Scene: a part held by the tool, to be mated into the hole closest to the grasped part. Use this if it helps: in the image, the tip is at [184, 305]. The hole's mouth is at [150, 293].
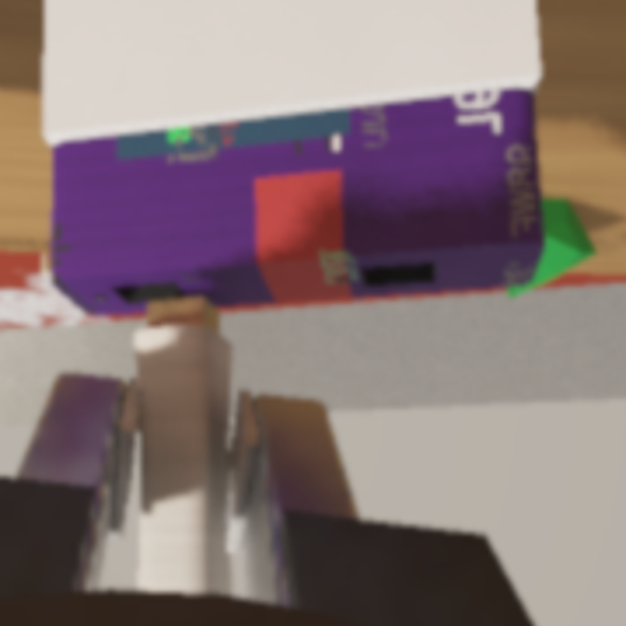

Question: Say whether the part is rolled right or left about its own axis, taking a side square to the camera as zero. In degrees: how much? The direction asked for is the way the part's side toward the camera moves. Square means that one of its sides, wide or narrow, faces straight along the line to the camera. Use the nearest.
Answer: Hard to tell from this view: probably between 43 degrees left and 14 degrees left. A closer look or another angle would help.

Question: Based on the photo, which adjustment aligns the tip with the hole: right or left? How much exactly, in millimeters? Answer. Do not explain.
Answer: 5 mm left

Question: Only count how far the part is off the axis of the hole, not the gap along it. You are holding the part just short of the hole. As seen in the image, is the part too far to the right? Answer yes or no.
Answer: Yes

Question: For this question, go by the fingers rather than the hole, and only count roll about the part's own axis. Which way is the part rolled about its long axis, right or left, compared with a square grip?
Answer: Left

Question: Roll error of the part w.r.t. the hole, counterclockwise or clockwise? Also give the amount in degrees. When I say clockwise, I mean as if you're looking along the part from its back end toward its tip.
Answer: Hard to tell from this view: probably between 4 degrees clockwise and 25 degrees counterclockwise. A closer look or another angle would help.

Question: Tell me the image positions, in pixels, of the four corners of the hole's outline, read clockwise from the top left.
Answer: [111, 287], [175, 282], [188, 299], [127, 303]

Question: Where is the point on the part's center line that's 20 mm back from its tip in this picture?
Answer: [185, 437]

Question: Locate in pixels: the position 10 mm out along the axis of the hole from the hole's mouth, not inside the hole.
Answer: [150, 358]

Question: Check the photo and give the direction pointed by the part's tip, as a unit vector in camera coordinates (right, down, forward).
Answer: [0.01, -0.98, 0.19]

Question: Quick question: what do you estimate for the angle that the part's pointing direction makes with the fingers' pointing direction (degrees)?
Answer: 60

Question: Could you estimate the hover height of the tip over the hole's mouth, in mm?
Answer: 2

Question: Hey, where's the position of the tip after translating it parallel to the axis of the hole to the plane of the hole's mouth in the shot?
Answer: [183, 293]
